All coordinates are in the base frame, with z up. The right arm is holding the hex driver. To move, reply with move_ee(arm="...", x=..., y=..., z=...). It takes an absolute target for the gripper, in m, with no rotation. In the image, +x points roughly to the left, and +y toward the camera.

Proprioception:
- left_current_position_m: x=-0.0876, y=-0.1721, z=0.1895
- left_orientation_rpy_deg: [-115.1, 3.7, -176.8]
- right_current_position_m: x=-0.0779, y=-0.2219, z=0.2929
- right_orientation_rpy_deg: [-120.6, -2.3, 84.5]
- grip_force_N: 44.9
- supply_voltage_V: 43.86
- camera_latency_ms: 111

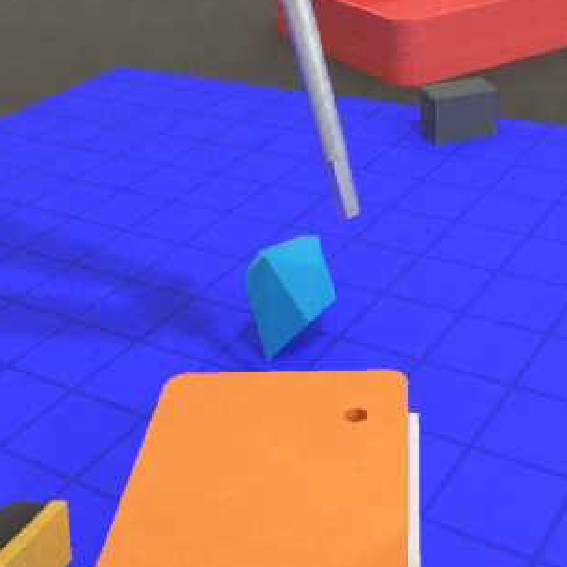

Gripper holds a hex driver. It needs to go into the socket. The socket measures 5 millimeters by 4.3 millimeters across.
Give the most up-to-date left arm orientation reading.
[-115.1, 3.7, -176.8]
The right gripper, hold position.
move_ee(arm="right", x=-0.0779, y=-0.2219, z=0.2929)
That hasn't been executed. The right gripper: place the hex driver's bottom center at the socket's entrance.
move_ee(arm="right", x=-0.0766, y=-0.2193, z=0.2523)
